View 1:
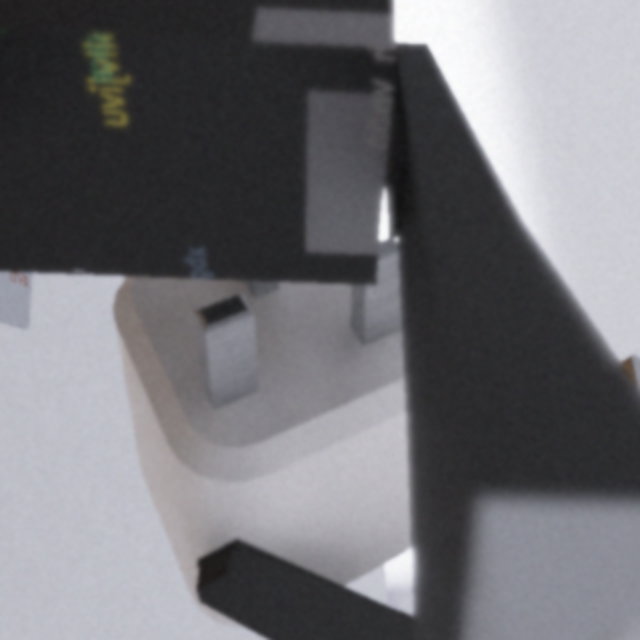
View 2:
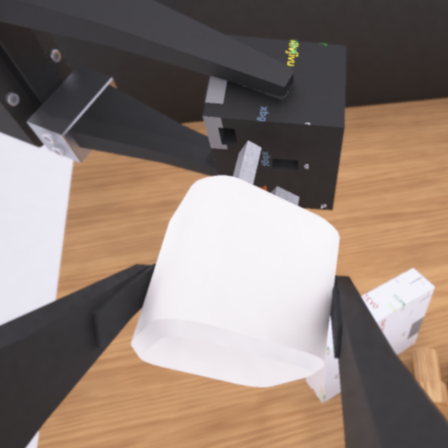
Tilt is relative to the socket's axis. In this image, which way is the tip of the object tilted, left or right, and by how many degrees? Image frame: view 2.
Right, 5.0 degrees

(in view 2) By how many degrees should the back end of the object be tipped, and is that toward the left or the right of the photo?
5.0°, toward the right.

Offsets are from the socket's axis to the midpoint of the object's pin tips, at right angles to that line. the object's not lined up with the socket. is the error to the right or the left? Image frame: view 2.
to the right

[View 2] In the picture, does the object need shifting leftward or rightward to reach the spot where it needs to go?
It needs shifting leftward.

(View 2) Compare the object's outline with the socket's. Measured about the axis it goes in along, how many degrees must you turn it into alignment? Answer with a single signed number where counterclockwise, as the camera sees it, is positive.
+29.2 degrees

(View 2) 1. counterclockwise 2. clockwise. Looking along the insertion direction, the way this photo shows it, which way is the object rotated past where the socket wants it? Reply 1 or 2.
2

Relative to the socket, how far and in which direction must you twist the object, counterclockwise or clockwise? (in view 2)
Twist it 29.2° counterclockwise.

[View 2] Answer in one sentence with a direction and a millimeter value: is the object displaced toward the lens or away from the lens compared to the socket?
It is displaced 6 mm toward the lens.

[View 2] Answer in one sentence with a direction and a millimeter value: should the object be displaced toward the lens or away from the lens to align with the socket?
It should be displaced 6 mm away from the lens.
